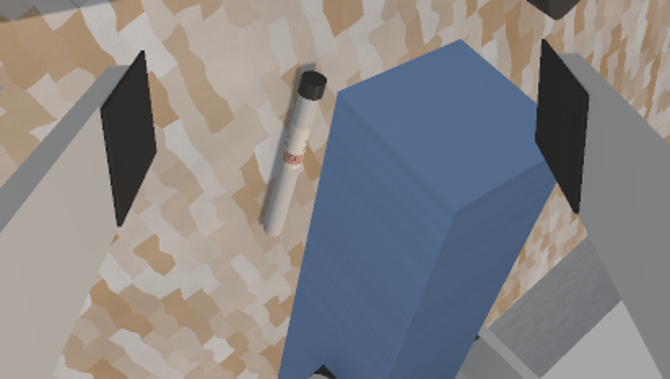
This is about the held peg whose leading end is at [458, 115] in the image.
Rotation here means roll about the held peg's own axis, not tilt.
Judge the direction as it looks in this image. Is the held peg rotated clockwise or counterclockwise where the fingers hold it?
Clockwise
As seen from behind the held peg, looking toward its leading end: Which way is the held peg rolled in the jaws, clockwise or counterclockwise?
Counterclockwise
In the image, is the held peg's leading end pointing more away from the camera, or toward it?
Toward
